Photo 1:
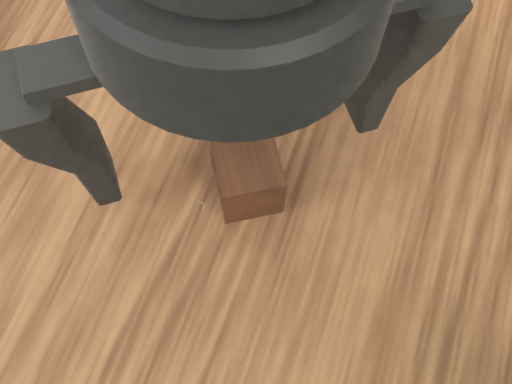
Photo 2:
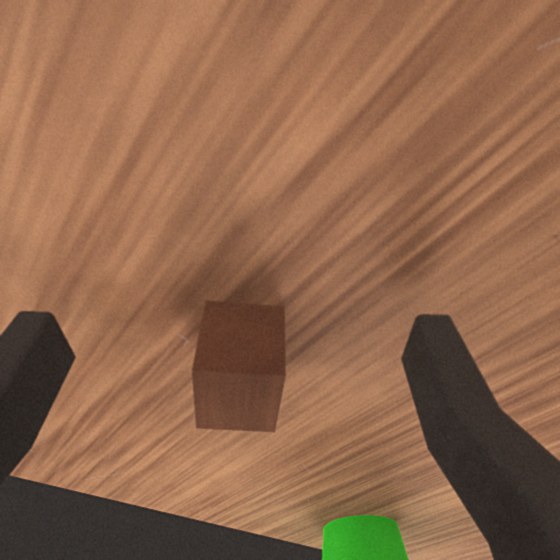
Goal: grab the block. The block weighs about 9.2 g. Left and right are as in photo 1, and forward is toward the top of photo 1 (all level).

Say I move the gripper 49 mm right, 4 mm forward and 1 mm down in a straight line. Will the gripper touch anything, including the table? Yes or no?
Yes
